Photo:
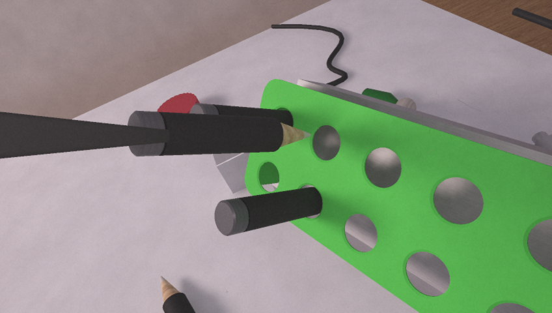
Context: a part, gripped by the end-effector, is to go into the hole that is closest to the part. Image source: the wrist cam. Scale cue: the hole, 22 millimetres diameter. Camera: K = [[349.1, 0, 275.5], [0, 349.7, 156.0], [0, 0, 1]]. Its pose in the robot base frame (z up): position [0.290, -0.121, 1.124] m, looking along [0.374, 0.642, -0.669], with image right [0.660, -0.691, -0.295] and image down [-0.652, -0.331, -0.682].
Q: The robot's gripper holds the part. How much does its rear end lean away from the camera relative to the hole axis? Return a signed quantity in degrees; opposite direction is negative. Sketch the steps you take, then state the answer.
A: If it were straight, the part would be seen about 40° from end-on
It's seen about 44° from end-on
Its rear end leans 44 - 40 = 4° away from the camera, so its leading end points towards the camera
Answer: 4
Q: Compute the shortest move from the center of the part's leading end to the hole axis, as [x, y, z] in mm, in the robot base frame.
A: [-2.8, -2.4, -3.1]
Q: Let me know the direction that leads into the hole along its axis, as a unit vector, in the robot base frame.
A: [0.76, -0.03, -0.65]
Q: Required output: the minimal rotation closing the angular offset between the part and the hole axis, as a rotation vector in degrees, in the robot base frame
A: [2, 1, 2]
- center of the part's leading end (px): (309,135)
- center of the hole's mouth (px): (324,142)
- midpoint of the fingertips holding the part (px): (157,135)
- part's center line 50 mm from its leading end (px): (240,134)
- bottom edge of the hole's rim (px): (324,160)
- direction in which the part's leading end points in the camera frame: [0.76, -0.03, 0.65]
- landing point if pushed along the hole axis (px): (323,135)
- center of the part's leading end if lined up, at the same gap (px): (311,143)
